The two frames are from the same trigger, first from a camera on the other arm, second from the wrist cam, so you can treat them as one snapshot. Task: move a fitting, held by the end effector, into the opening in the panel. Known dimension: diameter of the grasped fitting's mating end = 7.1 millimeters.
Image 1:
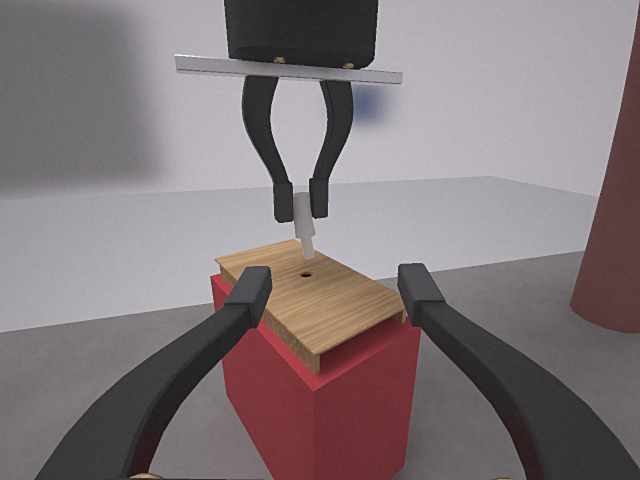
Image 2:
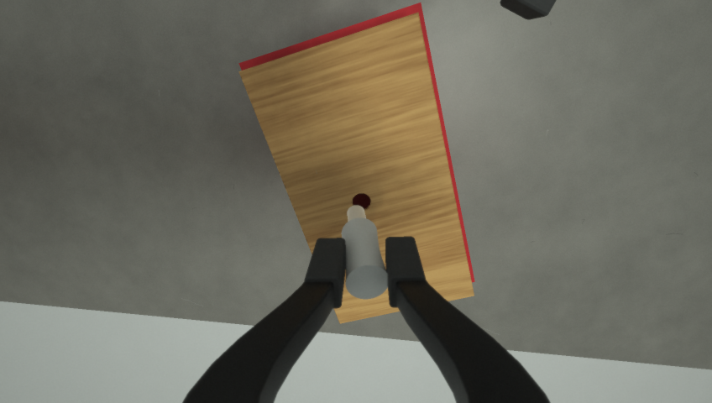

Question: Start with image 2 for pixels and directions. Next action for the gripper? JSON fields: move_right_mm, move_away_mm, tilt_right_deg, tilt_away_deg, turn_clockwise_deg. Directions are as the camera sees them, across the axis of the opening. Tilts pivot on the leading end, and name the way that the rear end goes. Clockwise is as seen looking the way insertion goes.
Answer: {"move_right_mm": 2.1, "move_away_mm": 0.7, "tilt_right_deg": -7, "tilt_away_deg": -4, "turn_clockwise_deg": 0}
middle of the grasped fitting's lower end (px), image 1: [309, 257]
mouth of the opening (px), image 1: [306, 274]
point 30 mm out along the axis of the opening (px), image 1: [305, 231]
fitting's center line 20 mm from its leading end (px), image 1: [304, 227]
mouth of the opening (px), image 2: [361, 202]
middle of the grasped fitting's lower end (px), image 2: [355, 212]
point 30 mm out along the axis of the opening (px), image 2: [360, 235]
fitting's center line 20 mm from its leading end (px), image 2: [360, 240]
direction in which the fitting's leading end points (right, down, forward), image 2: [-0.08, -0.47, 0.88]
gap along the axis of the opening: 12.3 mm
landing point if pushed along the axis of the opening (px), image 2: [356, 200]
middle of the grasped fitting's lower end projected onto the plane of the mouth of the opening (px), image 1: [309, 274]
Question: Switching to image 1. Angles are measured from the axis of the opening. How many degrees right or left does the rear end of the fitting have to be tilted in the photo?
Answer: 8° right.
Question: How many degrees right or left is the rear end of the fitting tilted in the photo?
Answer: 8° left.
